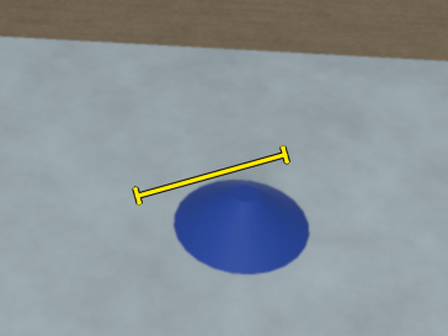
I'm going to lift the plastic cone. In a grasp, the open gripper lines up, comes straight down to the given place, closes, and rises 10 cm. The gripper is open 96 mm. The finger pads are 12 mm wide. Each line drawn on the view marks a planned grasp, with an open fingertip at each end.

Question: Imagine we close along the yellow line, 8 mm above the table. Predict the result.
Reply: The fingers miss it, and close on air.
